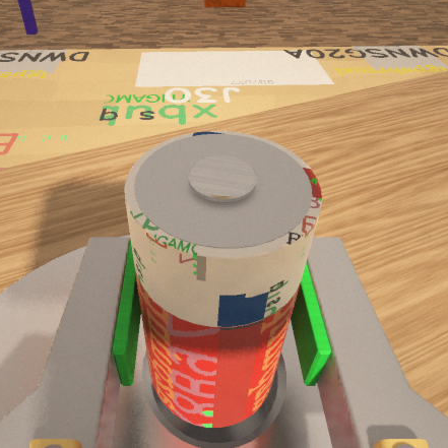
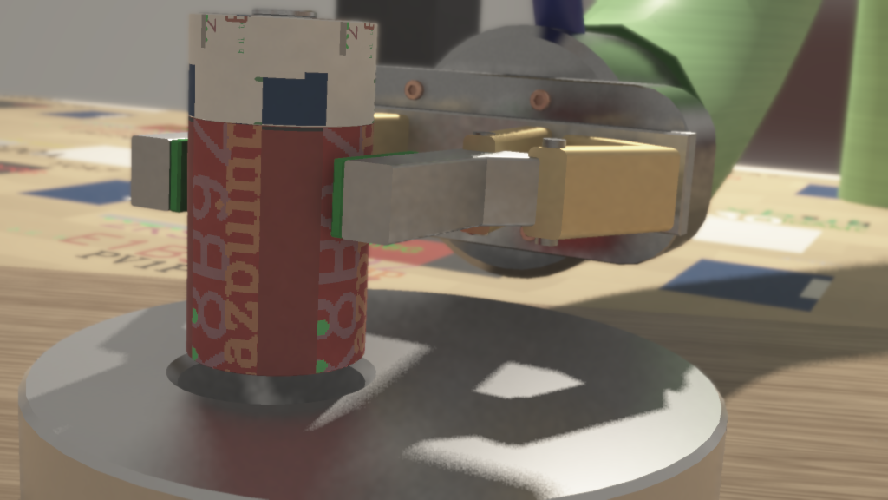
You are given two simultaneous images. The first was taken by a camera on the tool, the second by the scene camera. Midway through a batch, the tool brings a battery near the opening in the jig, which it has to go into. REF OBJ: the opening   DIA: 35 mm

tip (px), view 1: (211, 358)
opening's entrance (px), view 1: (214, 366)
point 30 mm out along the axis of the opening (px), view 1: (218, 301)
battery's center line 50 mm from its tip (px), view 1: (219, 226)
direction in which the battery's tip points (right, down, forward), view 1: [0.00, 0.79, 0.62]
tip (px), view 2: (276, 350)
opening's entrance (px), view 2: (272, 369)
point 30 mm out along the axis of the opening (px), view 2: (276, 212)
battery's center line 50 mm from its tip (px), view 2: (282, 79)
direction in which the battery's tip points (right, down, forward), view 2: [-0.05, 0.98, 0.19]
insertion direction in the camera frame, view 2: [-0.05, 0.98, 0.19]
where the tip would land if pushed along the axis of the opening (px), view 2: (276, 370)
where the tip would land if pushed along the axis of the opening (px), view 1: (210, 365)

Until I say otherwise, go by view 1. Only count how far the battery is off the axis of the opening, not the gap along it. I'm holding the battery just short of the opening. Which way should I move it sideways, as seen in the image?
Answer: Right.

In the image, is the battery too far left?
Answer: Yes
